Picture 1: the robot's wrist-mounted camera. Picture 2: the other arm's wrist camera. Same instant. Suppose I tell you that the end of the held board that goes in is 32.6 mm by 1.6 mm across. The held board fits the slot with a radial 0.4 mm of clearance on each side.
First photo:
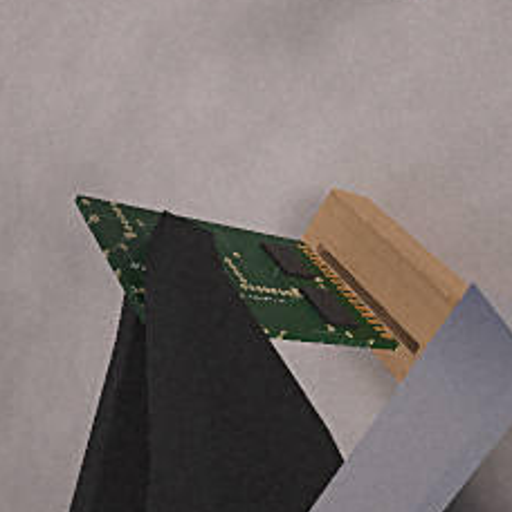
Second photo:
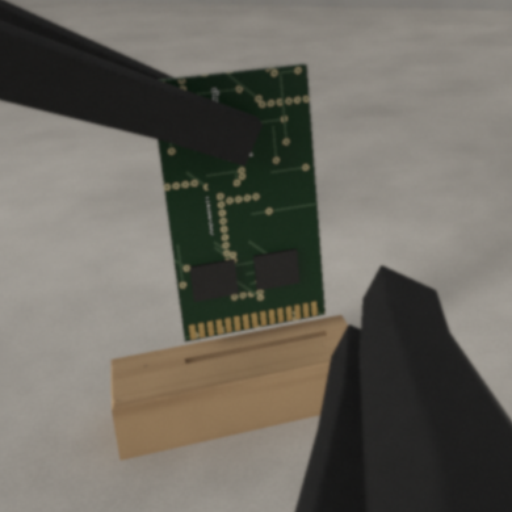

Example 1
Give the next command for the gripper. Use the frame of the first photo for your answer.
It's lined up and straight, so guide it straight in.
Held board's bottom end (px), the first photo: [346, 291]
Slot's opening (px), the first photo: [362, 294]
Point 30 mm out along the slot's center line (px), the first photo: [261, 277]
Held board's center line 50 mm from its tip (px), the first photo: [154, 260]
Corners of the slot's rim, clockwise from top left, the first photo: [320, 242], [420, 346], [413, 355], [314, 250]
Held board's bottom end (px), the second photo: [256, 326]
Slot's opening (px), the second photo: [257, 346]
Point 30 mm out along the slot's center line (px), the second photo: [245, 227]
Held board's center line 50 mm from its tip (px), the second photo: [234, 117]
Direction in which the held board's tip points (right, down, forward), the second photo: [0.05, 0.95, 0.31]
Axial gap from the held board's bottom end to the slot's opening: 5.1 mm
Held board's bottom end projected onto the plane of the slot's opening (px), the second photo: [258, 346]
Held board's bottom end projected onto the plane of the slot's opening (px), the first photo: [362, 294]
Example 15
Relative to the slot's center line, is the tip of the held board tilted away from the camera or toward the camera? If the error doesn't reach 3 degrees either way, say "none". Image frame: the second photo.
none
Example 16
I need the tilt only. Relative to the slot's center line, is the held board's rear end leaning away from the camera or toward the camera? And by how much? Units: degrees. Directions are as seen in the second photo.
0 degrees
